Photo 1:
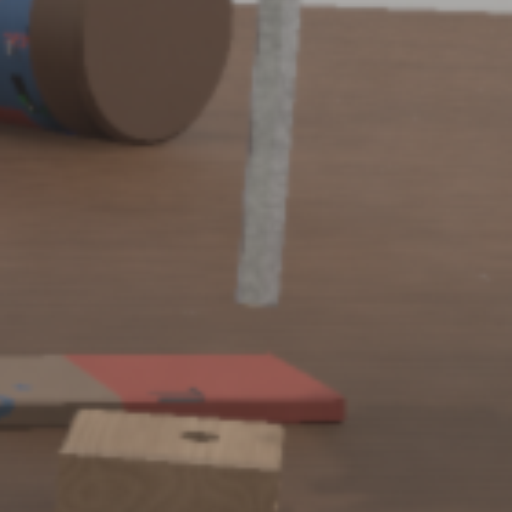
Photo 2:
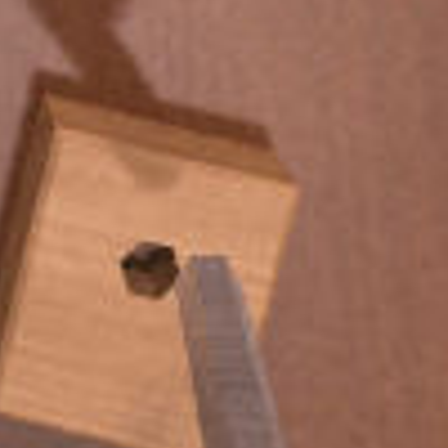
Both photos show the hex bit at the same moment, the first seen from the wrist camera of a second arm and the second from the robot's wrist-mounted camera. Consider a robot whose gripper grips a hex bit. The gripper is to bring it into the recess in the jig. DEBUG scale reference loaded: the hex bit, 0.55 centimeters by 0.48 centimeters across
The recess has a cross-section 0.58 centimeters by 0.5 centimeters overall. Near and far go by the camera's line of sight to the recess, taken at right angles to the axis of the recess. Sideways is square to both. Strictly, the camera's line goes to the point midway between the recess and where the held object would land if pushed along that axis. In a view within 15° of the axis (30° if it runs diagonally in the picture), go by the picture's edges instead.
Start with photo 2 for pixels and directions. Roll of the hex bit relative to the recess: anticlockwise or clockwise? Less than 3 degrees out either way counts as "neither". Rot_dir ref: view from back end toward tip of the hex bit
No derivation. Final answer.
anticlockwise

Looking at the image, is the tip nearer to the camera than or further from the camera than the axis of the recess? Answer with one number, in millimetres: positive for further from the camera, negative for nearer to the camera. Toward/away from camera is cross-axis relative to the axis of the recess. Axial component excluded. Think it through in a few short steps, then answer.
Photo 2: tip at (207, 282), recess at (150, 270)
Photo 1: tip at (256, 306), recess at (199, 436)
Let g be the gap along the axis, d the offset away from photo 2's camera, and s the offset to the right in photo 2
s ≈ 4.0 mm
In photo 2 it looks 2.4 mm out along the axis: 0.38 g + 0.93 d - 0.03 s = 2.4
In photo 1 it looks 16.7 mm out along the axis: 0.97 g - 0.13 d - 0.19 s = 16.7
Solving: g = 17.4 mm, d = -4.4 mm
Final answer: -4.4

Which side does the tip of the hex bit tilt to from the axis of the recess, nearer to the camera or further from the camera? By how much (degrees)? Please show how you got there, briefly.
If it were straight, the hex bit would be seen about 23° from end-on
It's seen about 20° from end-on
Its back end leans 23 - 20 = 3° nearer to the camera, so its tip points further from the camera
Final answer: further, 3 degrees

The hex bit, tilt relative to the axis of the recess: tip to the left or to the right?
right
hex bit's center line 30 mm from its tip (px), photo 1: (274, 62)
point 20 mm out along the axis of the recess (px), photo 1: (211, 280)
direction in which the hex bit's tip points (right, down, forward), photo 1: [-0.06, 0.99, 0.13]
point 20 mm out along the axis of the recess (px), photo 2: (188, 363)
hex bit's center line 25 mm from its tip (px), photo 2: (237, 412)
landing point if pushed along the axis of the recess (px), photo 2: (173, 209)
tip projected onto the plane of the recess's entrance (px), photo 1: (246, 441)

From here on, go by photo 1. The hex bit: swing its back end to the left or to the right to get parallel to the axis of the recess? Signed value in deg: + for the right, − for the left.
0
